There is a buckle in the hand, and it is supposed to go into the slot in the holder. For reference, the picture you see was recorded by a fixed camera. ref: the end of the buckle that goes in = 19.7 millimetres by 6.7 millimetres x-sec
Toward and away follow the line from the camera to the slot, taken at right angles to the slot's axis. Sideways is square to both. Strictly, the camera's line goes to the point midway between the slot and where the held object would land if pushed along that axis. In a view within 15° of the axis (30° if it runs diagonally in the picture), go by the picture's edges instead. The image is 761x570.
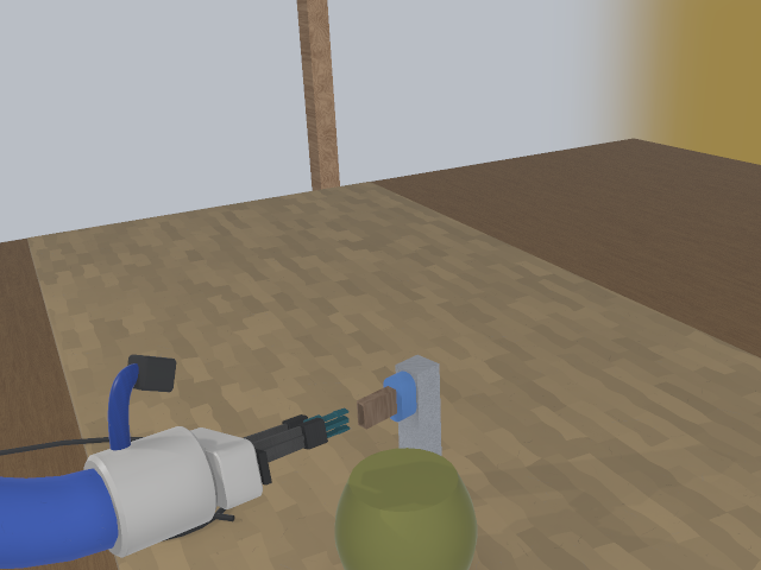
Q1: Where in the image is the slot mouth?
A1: [361, 415]
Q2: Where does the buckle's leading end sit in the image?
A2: [347, 418]
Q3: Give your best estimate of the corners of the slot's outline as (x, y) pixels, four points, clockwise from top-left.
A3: [357, 403], [363, 406], [364, 427], [358, 424]
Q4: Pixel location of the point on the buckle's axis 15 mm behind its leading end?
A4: [332, 424]
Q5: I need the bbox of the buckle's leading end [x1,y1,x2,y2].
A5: [344, 407, 350, 429]
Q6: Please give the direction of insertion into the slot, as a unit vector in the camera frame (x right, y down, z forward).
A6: [0.74, -0.28, 0.62]
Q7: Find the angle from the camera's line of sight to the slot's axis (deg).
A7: 57
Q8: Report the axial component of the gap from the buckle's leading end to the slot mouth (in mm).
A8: 12
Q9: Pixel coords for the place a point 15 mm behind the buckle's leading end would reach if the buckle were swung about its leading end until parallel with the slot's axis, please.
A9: [333, 425]
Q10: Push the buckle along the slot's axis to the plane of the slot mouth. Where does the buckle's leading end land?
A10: [357, 413]
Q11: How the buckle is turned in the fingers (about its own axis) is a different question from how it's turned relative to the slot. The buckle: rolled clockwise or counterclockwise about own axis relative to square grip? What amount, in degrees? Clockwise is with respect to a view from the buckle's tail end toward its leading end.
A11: 15° clockwise
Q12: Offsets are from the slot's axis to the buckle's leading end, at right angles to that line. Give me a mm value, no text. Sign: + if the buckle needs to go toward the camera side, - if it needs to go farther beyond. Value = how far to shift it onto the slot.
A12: 3
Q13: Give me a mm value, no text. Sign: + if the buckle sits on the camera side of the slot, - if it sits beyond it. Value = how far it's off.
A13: -3
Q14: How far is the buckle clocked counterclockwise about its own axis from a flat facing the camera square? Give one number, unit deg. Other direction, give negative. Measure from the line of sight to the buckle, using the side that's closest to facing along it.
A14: -33
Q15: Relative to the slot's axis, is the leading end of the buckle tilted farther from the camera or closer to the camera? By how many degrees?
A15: 5° closer
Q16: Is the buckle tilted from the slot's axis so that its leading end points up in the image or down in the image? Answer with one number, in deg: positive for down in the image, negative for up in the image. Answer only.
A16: 4
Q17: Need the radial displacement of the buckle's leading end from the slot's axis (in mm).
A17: 4
